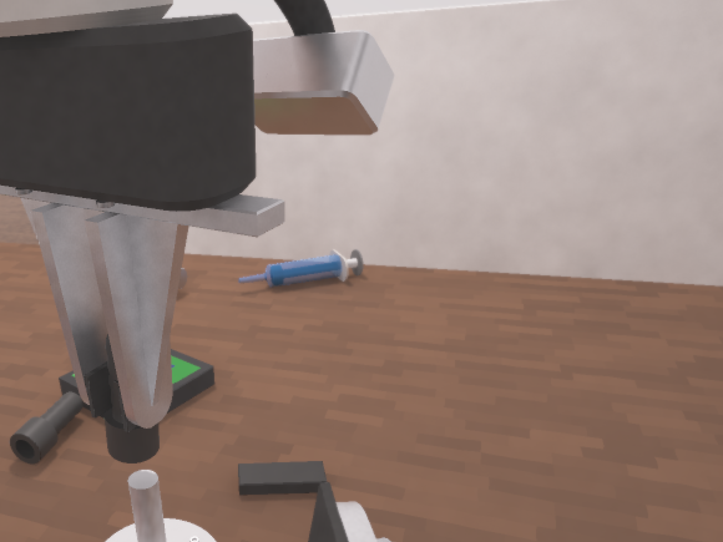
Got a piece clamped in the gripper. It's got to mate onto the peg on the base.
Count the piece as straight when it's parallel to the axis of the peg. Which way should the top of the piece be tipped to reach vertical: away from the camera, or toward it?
away
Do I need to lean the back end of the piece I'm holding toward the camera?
No.
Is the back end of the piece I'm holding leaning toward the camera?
Yes.
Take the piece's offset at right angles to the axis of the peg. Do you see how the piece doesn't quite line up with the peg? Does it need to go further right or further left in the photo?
It needs to go further right.
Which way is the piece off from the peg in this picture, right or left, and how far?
Left, 1.6 mm
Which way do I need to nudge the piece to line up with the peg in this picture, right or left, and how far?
Right, 1.6 mm
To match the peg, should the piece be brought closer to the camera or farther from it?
Closer
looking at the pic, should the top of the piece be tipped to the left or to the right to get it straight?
left
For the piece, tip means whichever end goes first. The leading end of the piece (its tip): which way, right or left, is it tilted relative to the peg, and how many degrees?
Left, 3°
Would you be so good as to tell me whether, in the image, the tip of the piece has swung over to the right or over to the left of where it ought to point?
It has swung 3° over to the left.
